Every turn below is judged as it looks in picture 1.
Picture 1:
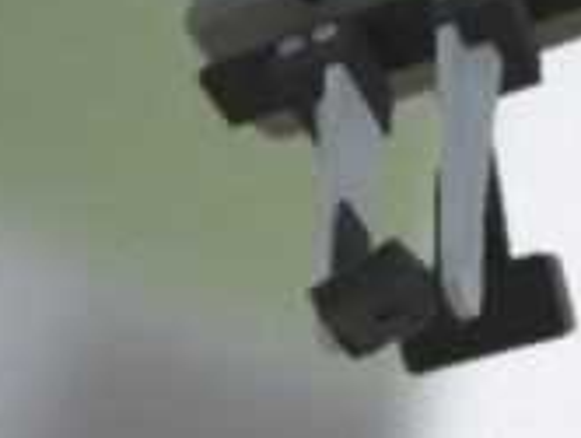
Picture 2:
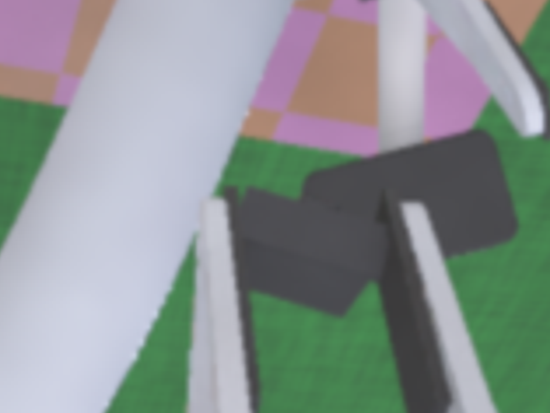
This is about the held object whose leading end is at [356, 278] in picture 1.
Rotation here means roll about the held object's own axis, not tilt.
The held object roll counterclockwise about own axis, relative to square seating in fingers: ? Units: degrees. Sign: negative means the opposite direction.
16.6
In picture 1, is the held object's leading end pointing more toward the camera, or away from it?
Toward
